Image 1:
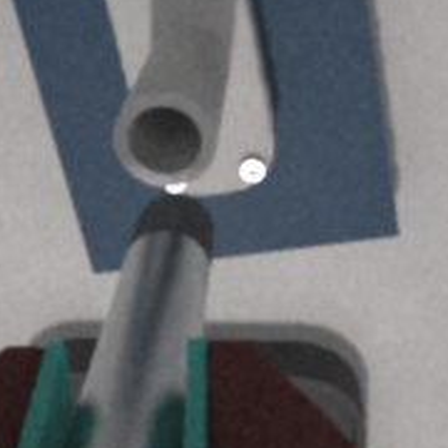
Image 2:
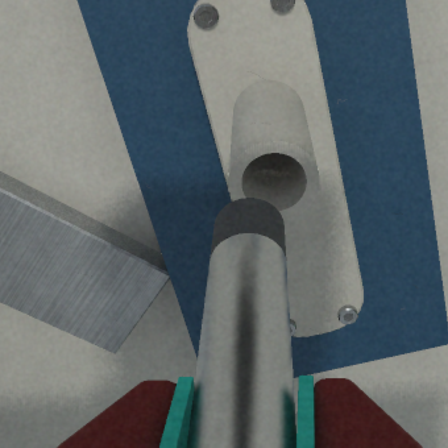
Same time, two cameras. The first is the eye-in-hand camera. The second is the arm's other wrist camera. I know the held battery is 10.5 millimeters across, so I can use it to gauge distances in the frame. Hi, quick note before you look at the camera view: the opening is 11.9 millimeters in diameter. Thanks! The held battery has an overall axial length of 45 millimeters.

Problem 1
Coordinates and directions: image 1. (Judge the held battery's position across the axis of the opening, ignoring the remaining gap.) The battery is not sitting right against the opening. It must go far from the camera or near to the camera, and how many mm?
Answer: Near to the camera, by 1.7 mm.

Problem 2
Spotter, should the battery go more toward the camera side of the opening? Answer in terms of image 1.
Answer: Yes

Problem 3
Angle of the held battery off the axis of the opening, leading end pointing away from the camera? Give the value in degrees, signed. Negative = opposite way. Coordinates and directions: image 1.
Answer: 2.6

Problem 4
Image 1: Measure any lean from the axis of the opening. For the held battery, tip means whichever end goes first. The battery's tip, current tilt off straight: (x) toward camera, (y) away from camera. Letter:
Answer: y

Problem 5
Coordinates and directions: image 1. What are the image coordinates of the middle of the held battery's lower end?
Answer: [175, 228]

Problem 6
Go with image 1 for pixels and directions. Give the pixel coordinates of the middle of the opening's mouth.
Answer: [164, 140]

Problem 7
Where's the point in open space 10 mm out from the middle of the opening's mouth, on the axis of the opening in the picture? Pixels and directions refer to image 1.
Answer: [154, 170]

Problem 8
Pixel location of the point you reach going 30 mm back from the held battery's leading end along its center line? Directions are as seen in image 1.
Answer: [140, 389]

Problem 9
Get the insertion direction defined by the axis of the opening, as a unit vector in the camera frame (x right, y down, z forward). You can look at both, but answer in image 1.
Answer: [0.09, -0.33, 0.94]

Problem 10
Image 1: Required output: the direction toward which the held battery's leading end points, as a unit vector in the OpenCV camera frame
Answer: [0.07, -0.29, 0.95]

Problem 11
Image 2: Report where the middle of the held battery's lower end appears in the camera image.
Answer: [249, 226]

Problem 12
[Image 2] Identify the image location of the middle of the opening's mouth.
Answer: [274, 182]

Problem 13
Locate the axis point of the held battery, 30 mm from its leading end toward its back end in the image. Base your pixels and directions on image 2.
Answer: [244, 379]

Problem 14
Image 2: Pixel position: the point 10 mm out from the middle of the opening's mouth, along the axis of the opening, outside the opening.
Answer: [276, 209]

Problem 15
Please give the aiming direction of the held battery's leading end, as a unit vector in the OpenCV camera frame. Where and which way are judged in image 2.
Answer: [-0.08, -0.42, 0.91]

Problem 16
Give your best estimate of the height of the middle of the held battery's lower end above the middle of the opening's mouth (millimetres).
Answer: 20.3 mm

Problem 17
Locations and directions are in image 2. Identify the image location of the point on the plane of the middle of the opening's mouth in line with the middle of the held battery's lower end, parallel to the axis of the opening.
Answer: [249, 168]

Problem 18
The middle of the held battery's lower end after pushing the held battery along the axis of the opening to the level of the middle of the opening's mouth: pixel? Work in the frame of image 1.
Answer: [192, 158]

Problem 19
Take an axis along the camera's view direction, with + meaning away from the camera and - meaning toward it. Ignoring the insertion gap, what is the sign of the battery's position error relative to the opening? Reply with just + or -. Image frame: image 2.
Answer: -
